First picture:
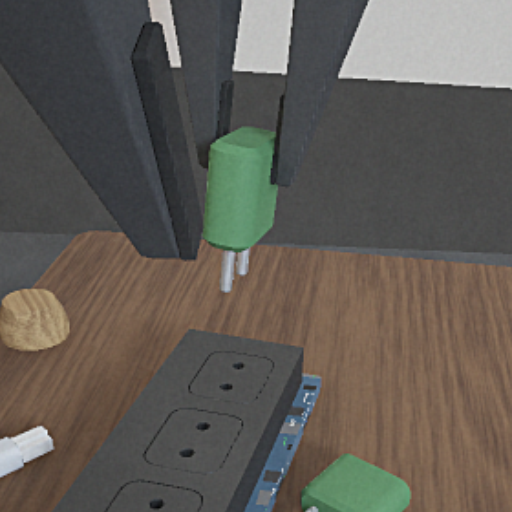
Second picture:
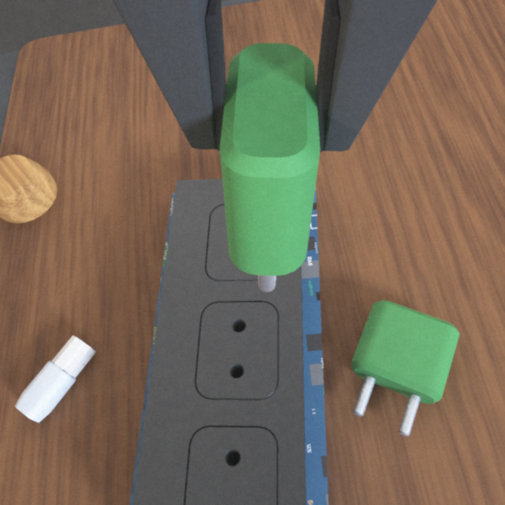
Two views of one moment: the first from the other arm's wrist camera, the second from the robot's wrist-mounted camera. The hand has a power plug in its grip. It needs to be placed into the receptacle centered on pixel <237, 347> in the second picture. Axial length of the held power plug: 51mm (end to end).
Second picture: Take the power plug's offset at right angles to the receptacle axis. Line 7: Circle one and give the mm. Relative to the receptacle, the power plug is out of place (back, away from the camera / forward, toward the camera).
Forward, toward the camera, 5 mm
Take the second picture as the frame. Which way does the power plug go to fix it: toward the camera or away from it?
Away from the camera, 5 mm.
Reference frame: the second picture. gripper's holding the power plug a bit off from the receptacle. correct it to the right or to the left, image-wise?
to the left
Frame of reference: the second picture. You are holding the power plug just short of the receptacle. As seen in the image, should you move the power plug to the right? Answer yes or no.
No
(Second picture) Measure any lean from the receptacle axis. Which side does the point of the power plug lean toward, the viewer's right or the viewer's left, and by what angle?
The viewer's left, 7°
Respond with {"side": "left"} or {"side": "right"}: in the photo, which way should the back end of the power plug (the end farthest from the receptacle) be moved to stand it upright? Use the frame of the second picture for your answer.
{"side": "left"}
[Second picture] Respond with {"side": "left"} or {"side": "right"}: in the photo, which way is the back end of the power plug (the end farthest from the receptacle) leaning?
{"side": "right"}
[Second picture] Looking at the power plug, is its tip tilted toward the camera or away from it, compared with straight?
toward
